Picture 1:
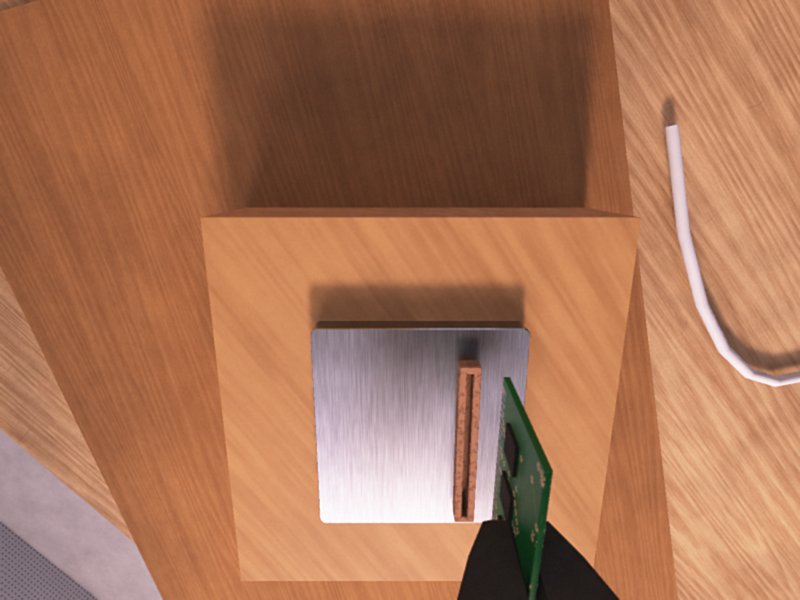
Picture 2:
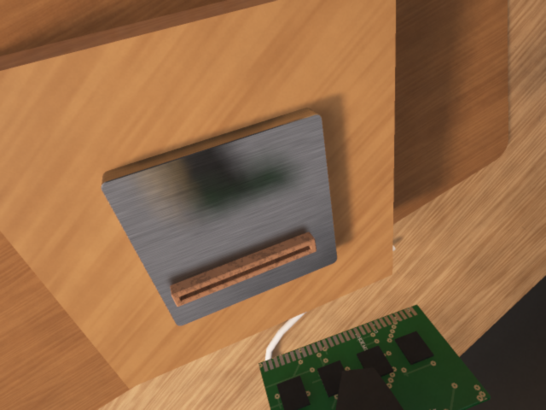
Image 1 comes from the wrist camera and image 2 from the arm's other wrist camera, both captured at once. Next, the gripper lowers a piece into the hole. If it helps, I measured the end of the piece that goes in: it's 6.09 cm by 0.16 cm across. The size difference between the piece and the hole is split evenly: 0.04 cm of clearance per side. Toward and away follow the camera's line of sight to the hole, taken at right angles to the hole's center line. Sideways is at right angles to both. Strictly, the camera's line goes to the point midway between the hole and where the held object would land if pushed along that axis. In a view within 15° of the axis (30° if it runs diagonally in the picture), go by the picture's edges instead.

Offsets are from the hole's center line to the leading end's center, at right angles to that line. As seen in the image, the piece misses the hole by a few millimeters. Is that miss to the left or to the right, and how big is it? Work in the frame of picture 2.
To the right, 20.8 mm

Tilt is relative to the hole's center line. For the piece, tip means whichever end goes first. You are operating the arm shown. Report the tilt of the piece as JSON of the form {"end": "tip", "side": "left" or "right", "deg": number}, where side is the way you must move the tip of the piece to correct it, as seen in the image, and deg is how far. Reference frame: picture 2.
{"end": "tip", "side": "left", "deg": 4.3}

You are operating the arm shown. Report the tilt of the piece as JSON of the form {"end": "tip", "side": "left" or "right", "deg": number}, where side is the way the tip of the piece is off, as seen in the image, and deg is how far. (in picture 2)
{"end": "tip", "side": "right", "deg": 4.3}
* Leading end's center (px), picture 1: x=498, y=474
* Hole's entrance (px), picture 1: x=467, y=448
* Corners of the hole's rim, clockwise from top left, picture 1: x=467, y=374, x=474, y=374, x=467, y=516, x=461, y=516
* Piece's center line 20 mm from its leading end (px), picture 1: x=515, y=533
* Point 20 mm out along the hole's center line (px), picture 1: x=475, y=482
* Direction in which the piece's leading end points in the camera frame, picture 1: [0.00, -0.34, 0.94]
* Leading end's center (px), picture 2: x=339, y=333
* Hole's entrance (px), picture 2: x=248, y=272
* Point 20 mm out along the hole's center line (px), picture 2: x=261, y=304
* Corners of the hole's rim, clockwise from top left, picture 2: x=180, y=297, x=309, y=245, x=310, y=249, x=182, y=300
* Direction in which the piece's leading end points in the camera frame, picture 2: [-0.27, -0.52, 0.81]
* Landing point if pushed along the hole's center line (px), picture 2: x=292, y=257
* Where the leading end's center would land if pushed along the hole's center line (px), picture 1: x=473, y=398

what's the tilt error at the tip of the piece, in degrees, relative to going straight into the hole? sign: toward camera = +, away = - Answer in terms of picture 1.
+4.2°

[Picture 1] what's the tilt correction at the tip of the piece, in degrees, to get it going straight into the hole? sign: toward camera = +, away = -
-4.2°
